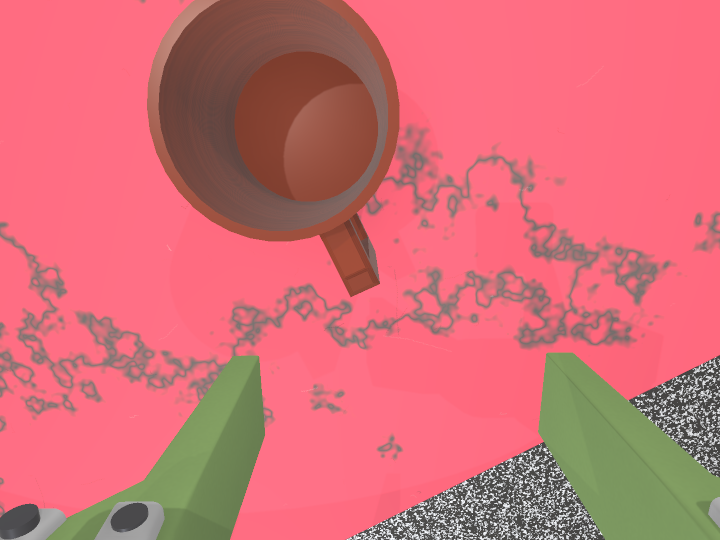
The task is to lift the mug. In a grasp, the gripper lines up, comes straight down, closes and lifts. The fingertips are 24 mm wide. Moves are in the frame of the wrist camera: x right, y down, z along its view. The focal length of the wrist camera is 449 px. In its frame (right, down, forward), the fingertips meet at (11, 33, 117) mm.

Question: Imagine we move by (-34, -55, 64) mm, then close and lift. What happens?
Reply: It's held firmly, and lifts cleanly.

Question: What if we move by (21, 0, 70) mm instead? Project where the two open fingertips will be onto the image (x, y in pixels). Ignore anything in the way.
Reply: (347, 349) and (523, 347)

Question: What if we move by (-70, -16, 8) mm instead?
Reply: (17, 331) and (279, 328)
